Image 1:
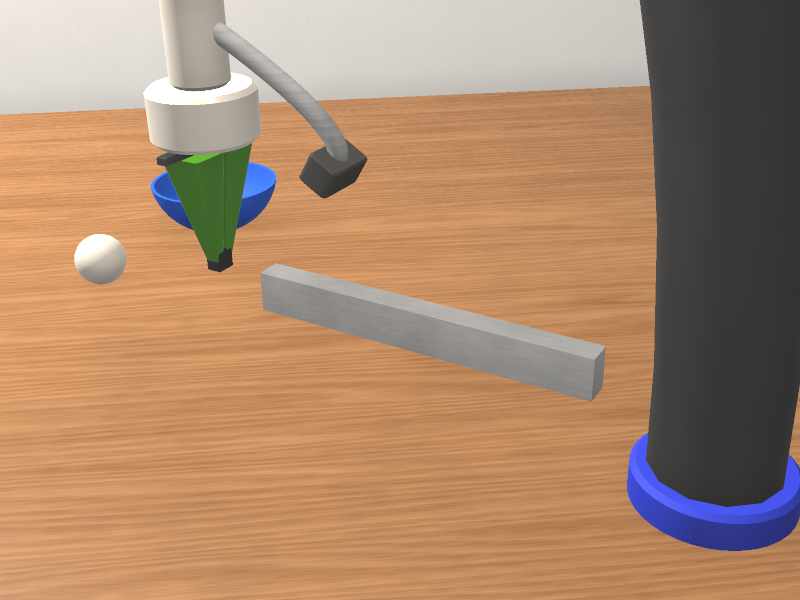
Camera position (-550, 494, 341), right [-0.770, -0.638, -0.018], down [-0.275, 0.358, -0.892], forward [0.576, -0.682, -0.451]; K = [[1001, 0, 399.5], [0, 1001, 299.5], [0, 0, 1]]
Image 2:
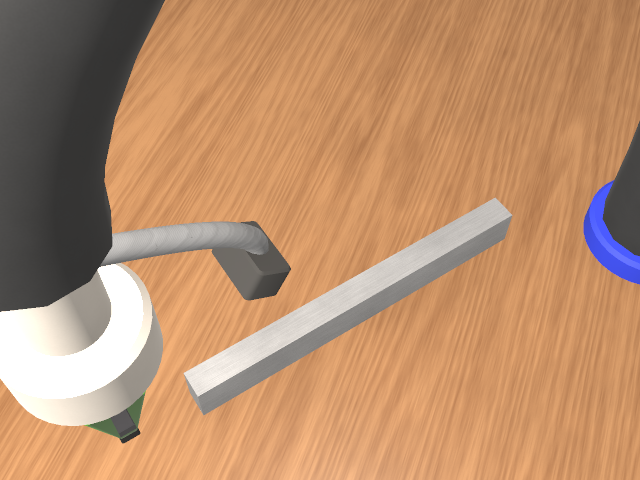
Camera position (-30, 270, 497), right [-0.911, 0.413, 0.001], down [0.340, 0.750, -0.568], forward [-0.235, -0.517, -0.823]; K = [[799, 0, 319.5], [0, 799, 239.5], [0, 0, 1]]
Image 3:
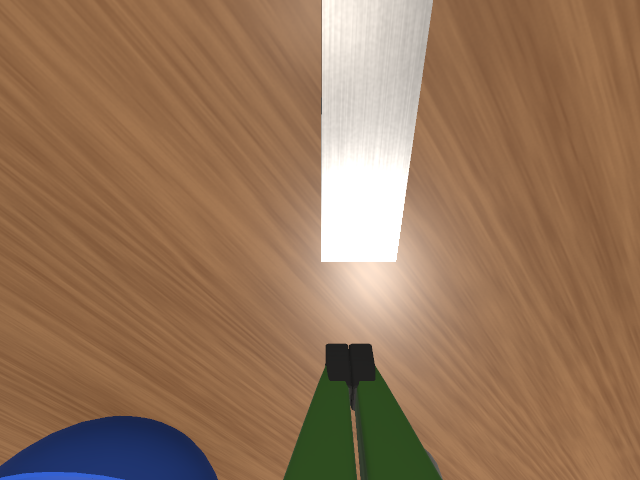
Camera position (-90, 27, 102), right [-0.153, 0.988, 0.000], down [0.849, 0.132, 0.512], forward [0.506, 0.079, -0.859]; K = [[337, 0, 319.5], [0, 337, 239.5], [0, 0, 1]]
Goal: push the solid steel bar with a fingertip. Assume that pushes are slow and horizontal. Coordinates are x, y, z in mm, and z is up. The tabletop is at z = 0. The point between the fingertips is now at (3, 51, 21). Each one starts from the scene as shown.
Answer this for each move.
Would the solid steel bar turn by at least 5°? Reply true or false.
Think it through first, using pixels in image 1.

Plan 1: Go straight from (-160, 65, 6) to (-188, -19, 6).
Center of mass: (419, 326)
Path: (368, 356) to (476, 321)
Looking along the push, its line passes 2 mm right of the center of mass.
That leaves almost no lever to turn it.
Answer: false

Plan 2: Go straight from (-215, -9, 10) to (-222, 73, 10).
Center of mass: (419, 326)
Path: (500, 333) to (436, 386)
Looking along the push, its line passes 47 mm left of the center of mass.
Pushing on the left turns it clockwise.
Answer: true

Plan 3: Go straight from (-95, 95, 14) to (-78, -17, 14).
Center of mass: (419, 326)
Path: (268, 335) to (359, 272)
Looking along the push, its line passes 86 mm left of the center of mass.
Pushing on the left turns it clockwise.
Answer: true

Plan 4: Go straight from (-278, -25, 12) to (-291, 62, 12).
Center of mass: (419, 326)
Path: (592, 349) to (538, 414)
Looking along the push, its line passes 113 mm left of the center of mass.
Pushing on the left turns it clockwise.
Answer: true

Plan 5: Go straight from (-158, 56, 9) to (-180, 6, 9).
Center of mass: (419, 326)
Path: (374, 346) to (446, 327)
Looking along the push, its line passes 1 mm right of the center of mass.
That leaves almost no lever to turn it.
Answer: false
